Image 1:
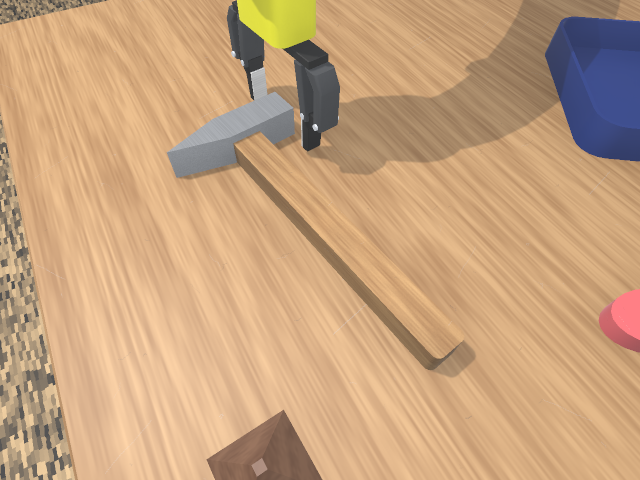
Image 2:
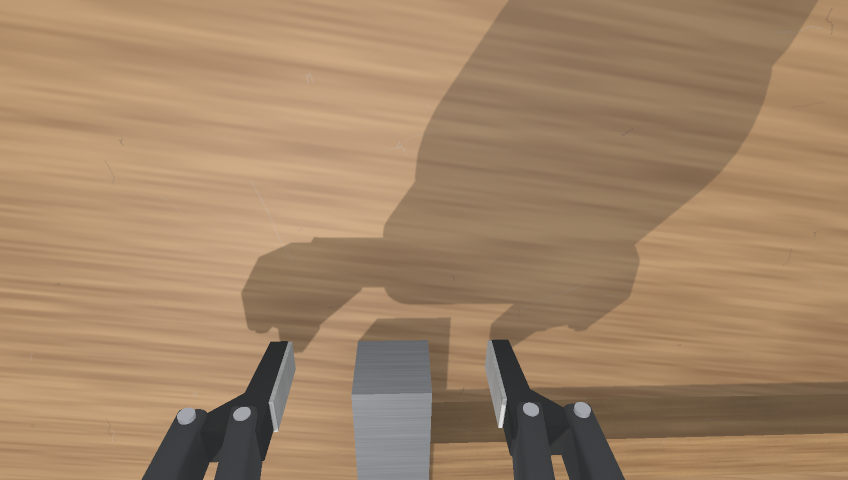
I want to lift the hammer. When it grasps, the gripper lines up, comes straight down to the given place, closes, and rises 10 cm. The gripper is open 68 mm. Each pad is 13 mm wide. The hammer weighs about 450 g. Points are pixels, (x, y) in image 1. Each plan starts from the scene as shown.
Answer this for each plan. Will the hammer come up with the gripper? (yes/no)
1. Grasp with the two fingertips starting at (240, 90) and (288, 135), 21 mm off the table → yes
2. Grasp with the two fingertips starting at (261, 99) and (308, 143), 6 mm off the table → yes
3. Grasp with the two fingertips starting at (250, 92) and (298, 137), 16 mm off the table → yes
